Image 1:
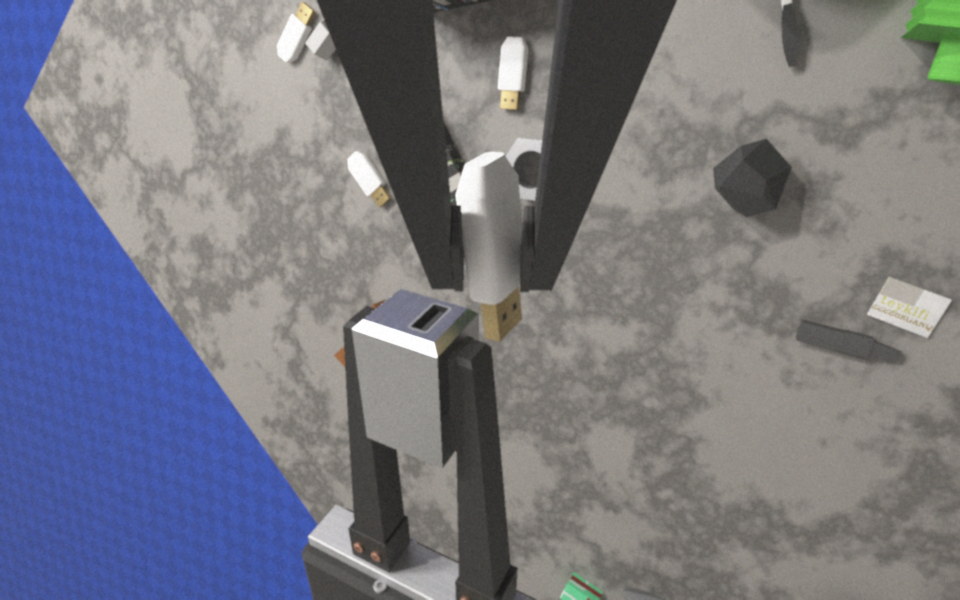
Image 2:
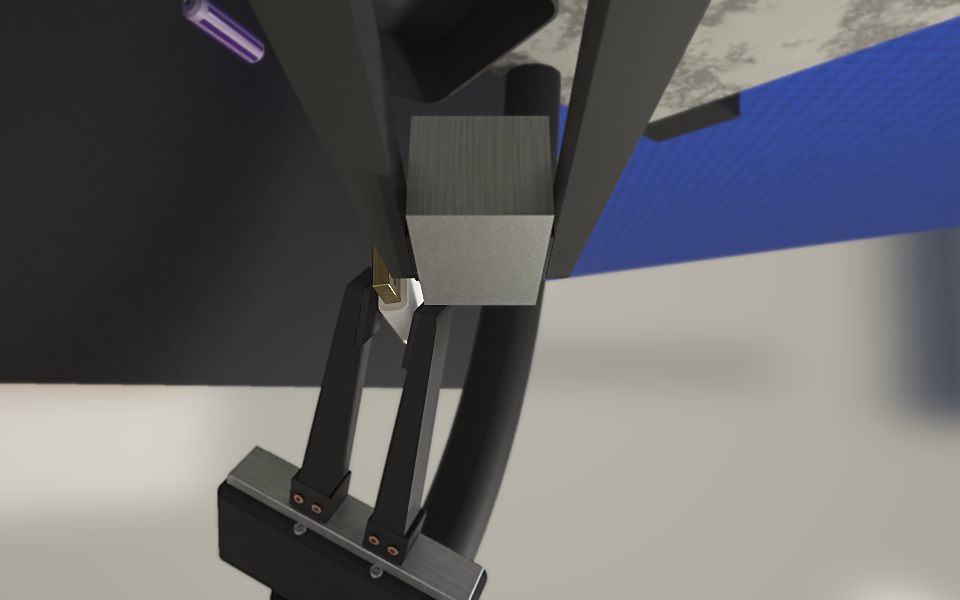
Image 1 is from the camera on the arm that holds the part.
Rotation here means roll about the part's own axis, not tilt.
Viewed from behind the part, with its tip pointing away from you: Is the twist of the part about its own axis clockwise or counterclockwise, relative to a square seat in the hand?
Clockwise
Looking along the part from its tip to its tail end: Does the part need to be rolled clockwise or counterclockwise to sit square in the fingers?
Clockwise
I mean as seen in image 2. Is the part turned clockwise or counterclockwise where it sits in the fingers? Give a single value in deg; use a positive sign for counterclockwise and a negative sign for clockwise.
30.5
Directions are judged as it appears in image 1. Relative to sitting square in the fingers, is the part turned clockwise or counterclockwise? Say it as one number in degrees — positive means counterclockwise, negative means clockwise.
-30.5
